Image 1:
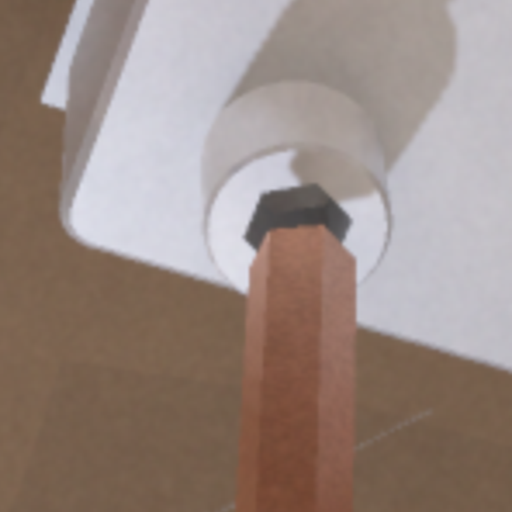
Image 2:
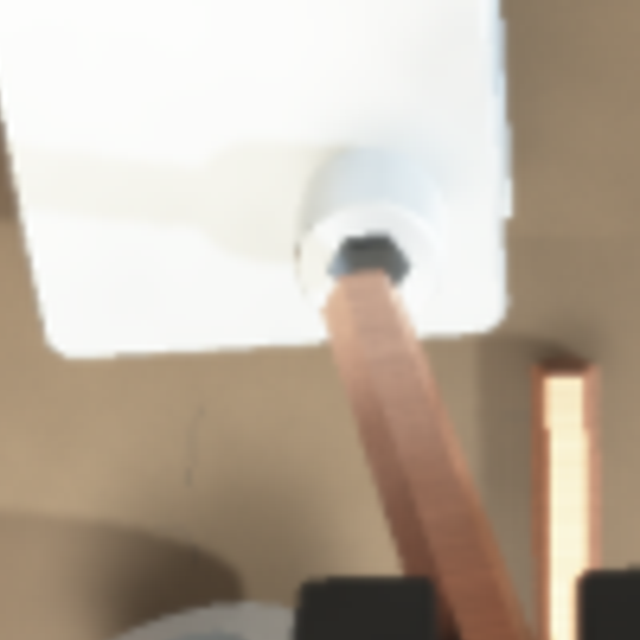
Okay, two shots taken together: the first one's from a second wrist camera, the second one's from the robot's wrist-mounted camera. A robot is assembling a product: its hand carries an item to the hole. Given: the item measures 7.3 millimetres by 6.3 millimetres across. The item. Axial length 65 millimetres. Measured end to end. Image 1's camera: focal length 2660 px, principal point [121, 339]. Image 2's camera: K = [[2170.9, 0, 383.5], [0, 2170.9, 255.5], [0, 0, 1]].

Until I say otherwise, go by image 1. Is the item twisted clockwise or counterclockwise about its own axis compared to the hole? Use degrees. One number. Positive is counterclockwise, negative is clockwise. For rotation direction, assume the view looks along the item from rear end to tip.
-2
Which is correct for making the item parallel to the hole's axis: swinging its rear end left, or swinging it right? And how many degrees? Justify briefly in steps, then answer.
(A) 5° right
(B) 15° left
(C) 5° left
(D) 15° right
Tip at [302, 258]
20 mm back along its center line: [295, 471]
If it were straight, that would be at [318, 423]
The difference has a component of 27.3 px left
At about 16.26 px/mm, that's 27.3 / 16.26 = 1.7 mm
Its rear end leans asin(1.7 / 20) = 5° that way, so its tip points right
Final answer: A
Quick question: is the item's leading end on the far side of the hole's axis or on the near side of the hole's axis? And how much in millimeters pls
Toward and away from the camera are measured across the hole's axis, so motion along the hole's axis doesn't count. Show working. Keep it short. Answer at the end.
Image 1: tip at [302, 258], hole at [297, 229]
Image 2: tip at [360, 301], hole at [369, 267]
Let g be the gap along the axis, d the offset away from image 1's camera, and s the offset to the right in image 1
s ≈ 0.2 mm
In image 1 it looks 2.0 mm out along the axis: 0.5 g + 0.87 d = 2.0
In image 2 it looks 2.9 mm out along the axis: 0.54 g - 0.44 d - 0.72 s = 2.9
Solving: g = 5.1 mm, d = -0.6 mm
Final answer: Near side, 0.6 mm
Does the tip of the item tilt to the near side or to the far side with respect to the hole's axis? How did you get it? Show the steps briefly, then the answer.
If it were straight, the item would be seen about 30° from end-on
It's seen about 41° from end-on
Its rear end leans 41 - 30 = 11° to the far side, so its tip points to the near side
Final answer: Near side
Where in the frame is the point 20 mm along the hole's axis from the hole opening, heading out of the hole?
[311, 386]
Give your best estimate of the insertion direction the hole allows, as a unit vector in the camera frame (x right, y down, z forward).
[0.01, -0.53, 0.85]
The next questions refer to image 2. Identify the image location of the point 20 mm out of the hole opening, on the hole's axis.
[365, 402]
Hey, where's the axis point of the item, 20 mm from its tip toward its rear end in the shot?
[407, 435]
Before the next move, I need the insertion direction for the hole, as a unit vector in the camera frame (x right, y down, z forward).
[0.01, -0.53, 0.85]
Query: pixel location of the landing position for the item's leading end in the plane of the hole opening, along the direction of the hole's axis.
[362, 269]
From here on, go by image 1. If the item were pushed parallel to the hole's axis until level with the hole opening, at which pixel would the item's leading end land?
[299, 221]
